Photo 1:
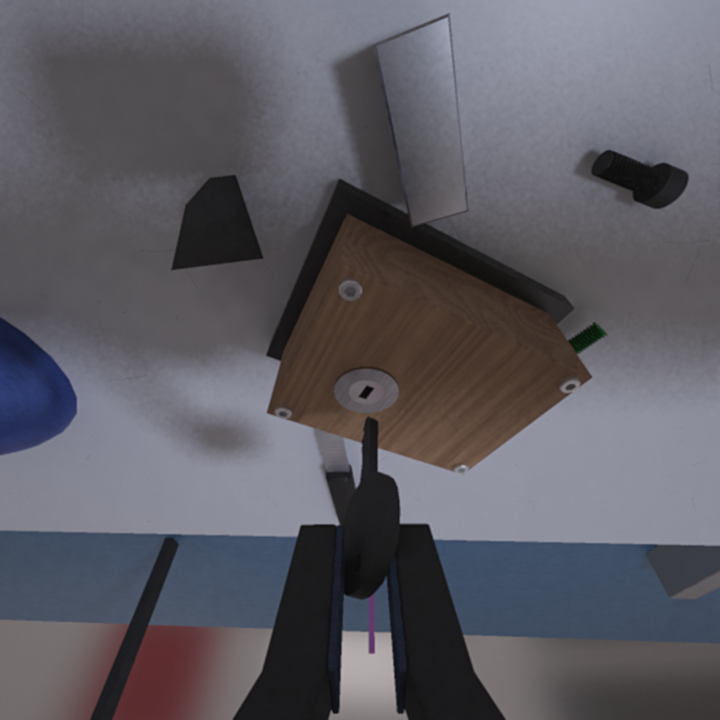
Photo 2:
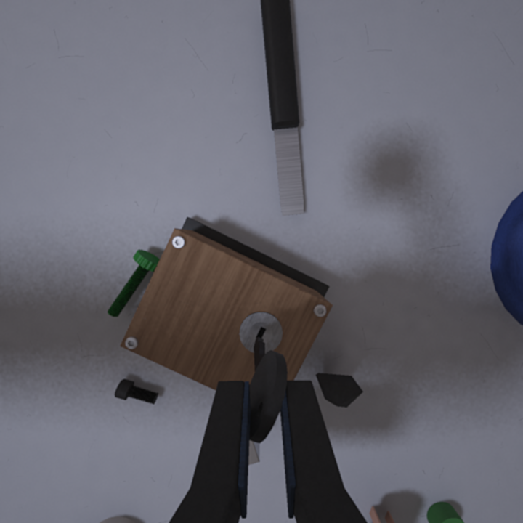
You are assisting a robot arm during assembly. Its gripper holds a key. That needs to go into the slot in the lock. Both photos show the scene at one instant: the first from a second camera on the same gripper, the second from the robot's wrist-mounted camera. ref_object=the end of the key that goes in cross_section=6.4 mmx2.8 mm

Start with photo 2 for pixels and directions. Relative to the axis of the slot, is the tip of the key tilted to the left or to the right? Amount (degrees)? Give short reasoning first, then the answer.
Tip at [258, 339]
50 mm back along its center line: [266, 421]
If it were straight, that would be at [261, 406]
The difference has a component of 4.8 px to the right
At about 3.37 px/mm, that's 4.8 / 3.37 = 1.4 mm
Its rear end leans asin(1.4 / 50) = 2° that way, so its tip points to the left
So: 2° left
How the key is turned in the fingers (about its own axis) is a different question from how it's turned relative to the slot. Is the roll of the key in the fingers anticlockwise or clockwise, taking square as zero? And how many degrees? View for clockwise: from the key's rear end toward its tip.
26° clockwise
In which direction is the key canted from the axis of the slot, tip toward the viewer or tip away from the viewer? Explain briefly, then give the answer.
Tip at [258, 339]
50 mm back along its center line: [266, 421]
If it were straight, that would be at [261, 406]
The difference has a component of 16.0 px away from the viewer
At about 3.21 px/mm, that's 16.0 / 3.21 = 5.0 mm
Its rear end leans asin(5.0 / 50) = 6° that way, so its tip points toward the viewer
So: Toward
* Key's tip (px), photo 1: [370, 419]
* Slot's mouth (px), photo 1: [366, 392]
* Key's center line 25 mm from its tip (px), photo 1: [368, 485]
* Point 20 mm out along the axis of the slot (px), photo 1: [366, 439]
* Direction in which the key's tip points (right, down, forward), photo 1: [0.07, -0.58, 0.81]
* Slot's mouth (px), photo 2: [260, 333]
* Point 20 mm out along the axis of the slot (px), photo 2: [262, 349]
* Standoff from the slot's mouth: 11.2 mm
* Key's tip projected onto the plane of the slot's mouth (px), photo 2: [258, 331]
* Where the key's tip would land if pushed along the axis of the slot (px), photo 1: [370, 394]
